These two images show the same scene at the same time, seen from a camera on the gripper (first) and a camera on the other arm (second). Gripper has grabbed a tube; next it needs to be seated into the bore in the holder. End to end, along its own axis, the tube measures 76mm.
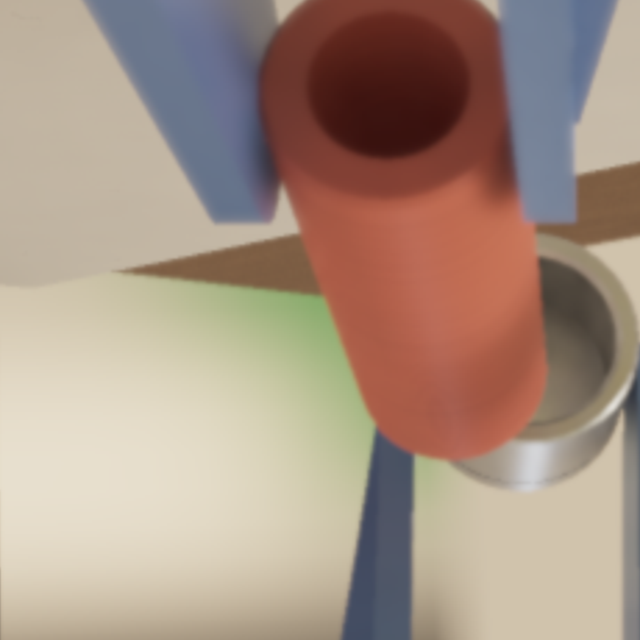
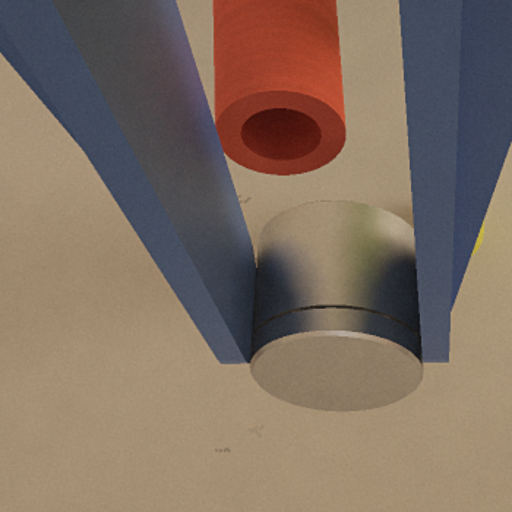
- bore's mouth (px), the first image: (529, 335)
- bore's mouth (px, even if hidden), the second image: (341, 247)

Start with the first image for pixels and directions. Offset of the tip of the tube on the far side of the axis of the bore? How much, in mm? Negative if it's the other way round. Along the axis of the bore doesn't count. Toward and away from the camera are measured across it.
-10.3

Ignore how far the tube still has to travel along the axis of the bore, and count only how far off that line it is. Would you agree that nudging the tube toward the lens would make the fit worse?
Yes
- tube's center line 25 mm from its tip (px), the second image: (276, 20)
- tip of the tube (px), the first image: (452, 370)
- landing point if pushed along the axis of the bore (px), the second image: (276, 214)

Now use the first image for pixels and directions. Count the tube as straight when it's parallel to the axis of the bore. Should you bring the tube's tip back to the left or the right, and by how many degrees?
The left, 5°
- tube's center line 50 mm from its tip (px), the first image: (415, 204)
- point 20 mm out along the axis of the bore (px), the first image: (538, 281)
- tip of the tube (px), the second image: (281, 135)
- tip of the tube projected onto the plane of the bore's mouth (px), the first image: (450, 408)
